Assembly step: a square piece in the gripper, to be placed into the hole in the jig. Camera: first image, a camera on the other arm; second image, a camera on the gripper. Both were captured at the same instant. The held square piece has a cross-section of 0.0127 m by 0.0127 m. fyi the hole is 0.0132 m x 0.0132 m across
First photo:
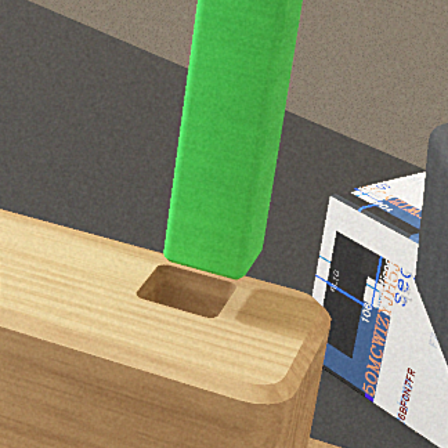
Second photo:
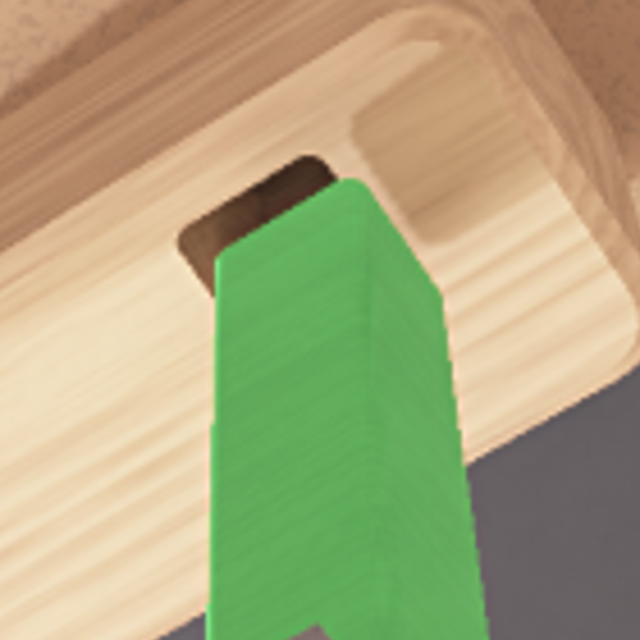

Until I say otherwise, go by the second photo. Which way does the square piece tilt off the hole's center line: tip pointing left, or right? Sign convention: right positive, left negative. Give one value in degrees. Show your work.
Tip at (329, 277)
30 mm back along its center line: (340, 474)
If it were straight, that would be at (340, 474)
The difference has a component of 0.0 px right
At about 15.75 px/mm, that's 0.0 / 15.75 = 0.0 mm
Its rear end leans asin(0.0 / 30) = 0° that way
Final answer: 0
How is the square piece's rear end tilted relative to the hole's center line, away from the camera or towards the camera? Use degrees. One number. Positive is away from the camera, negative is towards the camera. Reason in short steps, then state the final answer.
If it were straight, the square piece would be seen about 25° from end-on
It's seen about 25° from end-on
Its rear end leans 25 - 25 = 0°
Final answer: 0
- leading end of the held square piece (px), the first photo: (212, 256)
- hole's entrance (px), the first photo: (186, 290)
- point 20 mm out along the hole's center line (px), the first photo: (203, 174)
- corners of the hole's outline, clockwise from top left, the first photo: (160, 262), (239, 284), (215, 320), (133, 296)
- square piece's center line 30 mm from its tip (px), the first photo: (239, 74)
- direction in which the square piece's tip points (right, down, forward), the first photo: [-0.06, 0.93, 0.37]
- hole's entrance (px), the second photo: (289, 259)
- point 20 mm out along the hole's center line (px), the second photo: (292, 379)
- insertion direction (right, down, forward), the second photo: [0.04, -0.45, 0.89]
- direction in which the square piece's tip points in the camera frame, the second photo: [0.04, -0.45, 0.89]
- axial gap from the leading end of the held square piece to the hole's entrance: 7.0 mm
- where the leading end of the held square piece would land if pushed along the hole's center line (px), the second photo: (326, 238)
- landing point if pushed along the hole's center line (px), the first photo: (206, 296)
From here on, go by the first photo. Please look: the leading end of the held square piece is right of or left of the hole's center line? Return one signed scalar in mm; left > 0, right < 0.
-3.2
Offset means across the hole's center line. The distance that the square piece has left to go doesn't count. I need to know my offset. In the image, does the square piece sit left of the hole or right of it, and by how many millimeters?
Right of it, 3.2 mm
